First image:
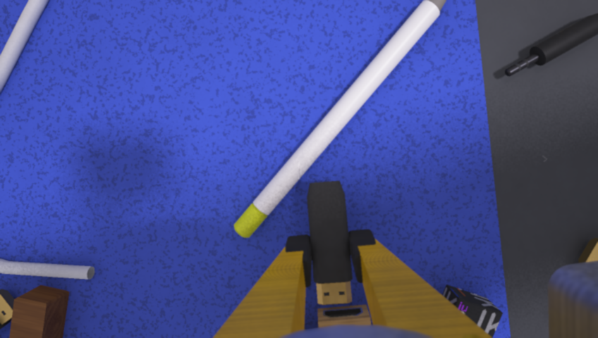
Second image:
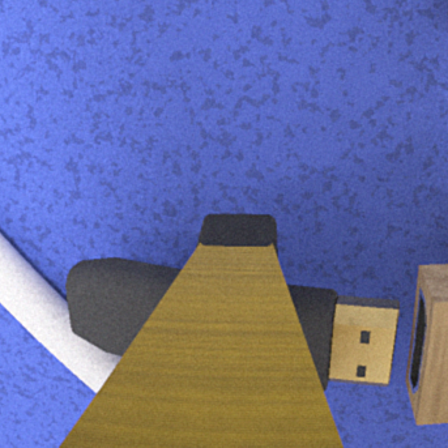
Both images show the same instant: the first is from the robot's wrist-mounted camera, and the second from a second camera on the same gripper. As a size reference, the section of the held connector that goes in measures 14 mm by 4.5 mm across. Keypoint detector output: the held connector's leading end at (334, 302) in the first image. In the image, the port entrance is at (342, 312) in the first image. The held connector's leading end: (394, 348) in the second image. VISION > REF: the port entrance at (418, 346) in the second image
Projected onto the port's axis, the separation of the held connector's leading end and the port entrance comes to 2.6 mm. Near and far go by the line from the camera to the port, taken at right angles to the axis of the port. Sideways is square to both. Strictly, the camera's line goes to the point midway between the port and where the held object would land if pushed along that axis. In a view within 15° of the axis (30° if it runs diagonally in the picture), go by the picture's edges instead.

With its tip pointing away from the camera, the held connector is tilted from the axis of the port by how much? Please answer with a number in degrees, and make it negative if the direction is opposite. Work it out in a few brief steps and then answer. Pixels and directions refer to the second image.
If it were straight, the held connector would be seen about 81° from end-on
It's seen about 88° from end-on
Its rear end leans 88 - 81 = 7° away from the camera, so its tip points towards the camera
So: -7
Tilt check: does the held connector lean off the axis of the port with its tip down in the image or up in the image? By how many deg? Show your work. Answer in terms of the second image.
Tip at (394, 348)
30 mm back along its center line: (193, 322)
If it were straight, that would be at (184, 343)
The difference has a component of 22.4 px up in the image
At about 6.53 px/mm, that's 22.4 / 6.53 = 3.4 mm
Its rear end leans asin(3.4 / 30) = 7° that way, so its tip points down in the image
So: 7 deg down
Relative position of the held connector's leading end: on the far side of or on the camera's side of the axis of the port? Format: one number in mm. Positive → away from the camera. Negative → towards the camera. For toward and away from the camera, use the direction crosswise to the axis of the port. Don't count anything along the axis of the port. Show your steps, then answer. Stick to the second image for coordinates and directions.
The second image: tip at (394, 348), port at (418, 346)
The first image: tip at (334, 302), port at (342, 312)
Let g be the gap along the axis, d the offset away from the second image's camera, and s the offset downward in the second image
s ≈ 0.1 mm
In the second image it looks 3.5 mm out along the axis: 0.98 g + 0.2 d = 3.5
In the first image it looks -2.8 mm across the axis (right is positive): -0.59 d - 0.81 s = -2.8
Solving: g = 2.6 mm, d = 4.6 mm
So: 4.6
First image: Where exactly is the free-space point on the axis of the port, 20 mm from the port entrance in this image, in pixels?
(338, 264)
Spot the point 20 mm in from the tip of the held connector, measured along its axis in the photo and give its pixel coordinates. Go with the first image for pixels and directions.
(330, 253)
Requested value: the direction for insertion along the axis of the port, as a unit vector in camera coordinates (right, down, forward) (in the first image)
[0.11, 0.99, 0.08]
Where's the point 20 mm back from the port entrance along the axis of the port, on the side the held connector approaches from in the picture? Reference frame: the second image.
(271, 347)
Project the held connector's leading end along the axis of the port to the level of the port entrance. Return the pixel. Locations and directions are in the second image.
(412, 347)
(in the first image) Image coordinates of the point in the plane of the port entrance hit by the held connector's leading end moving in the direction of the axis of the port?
(335, 308)
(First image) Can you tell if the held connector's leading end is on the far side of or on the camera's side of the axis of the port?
Far side
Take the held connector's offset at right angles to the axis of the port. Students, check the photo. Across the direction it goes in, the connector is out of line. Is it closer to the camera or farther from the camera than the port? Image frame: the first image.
Farther
